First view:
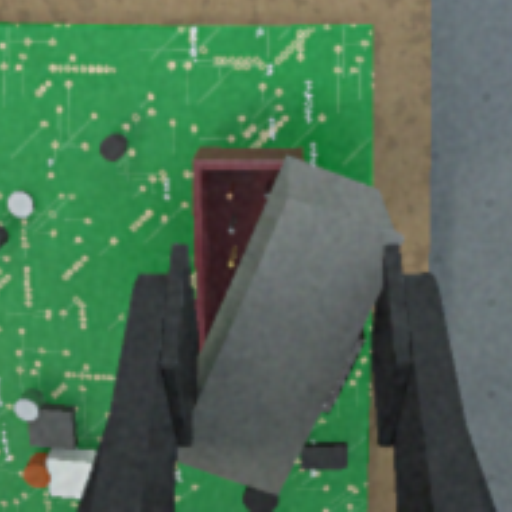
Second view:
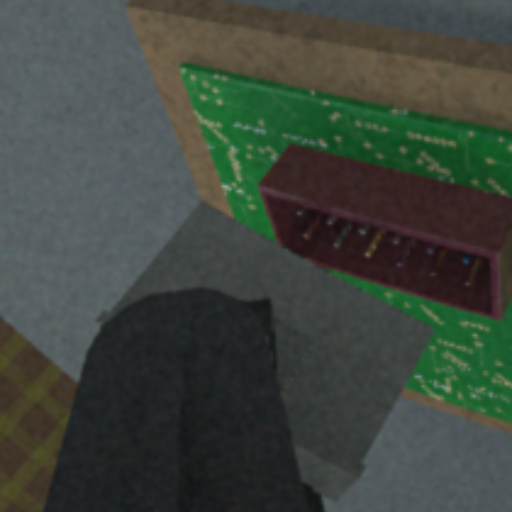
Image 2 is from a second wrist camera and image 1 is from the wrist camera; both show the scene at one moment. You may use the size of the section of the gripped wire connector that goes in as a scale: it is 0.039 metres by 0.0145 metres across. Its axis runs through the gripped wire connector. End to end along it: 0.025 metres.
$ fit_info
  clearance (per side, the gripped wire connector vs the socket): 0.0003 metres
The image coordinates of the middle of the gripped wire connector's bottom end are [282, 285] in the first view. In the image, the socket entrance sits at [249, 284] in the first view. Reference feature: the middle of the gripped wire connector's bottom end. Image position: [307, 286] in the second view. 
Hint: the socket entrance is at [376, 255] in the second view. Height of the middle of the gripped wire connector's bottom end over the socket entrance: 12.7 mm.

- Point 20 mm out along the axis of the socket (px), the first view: [242, 330]
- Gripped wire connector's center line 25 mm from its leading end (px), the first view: [282, 358]
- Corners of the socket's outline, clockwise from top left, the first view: [200, 169], [295, 169], [296, 389], [206, 388]
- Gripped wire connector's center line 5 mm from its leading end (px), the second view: [291, 311]
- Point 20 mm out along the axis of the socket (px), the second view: [314, 352]
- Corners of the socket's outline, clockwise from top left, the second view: [264, 194], [490, 258], [492, 315], [283, 250]
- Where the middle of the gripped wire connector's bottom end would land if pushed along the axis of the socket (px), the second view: [348, 226]
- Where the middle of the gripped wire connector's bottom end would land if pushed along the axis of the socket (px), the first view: [283, 259]

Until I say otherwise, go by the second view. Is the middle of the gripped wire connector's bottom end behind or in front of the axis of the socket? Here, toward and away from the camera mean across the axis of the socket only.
In front

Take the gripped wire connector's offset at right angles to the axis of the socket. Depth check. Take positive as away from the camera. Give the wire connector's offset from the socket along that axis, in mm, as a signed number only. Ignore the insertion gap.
-3.0

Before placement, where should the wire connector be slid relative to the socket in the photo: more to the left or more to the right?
It should be slid more to the right.

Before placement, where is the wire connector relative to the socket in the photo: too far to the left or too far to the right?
It's too far to the left.

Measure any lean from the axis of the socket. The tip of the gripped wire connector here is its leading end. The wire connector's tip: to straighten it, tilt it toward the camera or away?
Toward, by 2°.

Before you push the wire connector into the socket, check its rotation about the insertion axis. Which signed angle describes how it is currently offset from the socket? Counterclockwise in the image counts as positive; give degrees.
-23°

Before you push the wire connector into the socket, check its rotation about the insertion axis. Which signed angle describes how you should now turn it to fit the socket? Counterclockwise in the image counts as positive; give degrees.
+23°

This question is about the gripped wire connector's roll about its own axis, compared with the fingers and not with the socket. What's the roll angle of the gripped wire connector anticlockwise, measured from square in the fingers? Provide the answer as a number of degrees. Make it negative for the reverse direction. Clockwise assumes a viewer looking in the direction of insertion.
-22

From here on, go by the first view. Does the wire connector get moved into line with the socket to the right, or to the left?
left

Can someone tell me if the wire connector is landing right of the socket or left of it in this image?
It's landing right of it.

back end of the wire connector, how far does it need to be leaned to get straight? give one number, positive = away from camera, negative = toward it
-2°

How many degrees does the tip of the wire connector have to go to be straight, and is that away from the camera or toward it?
2°, away from the camera

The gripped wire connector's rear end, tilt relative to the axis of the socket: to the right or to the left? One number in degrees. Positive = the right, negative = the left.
+1
